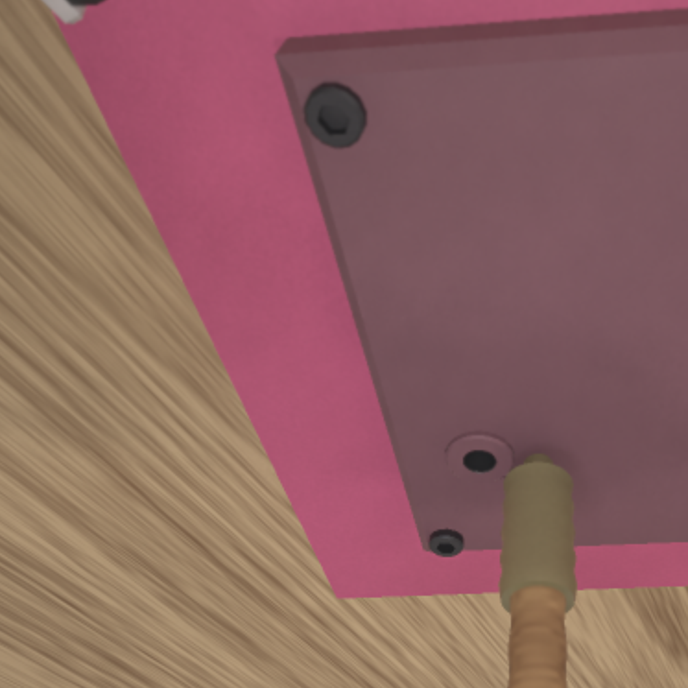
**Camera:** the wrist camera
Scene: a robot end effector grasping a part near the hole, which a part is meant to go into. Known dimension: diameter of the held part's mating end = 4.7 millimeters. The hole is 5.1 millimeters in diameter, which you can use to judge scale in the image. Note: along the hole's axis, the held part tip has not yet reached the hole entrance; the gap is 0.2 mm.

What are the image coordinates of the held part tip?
[538, 463]

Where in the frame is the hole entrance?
[479, 461]

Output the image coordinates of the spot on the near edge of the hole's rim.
[479, 450]

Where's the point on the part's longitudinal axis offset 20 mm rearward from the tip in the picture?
[538, 569]

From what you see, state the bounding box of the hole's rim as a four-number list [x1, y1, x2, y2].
[463, 450, 495, 472]

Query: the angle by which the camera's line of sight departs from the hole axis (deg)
47

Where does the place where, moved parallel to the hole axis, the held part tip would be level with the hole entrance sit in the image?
[538, 462]

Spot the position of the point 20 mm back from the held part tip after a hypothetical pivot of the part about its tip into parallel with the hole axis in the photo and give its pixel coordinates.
[538, 569]
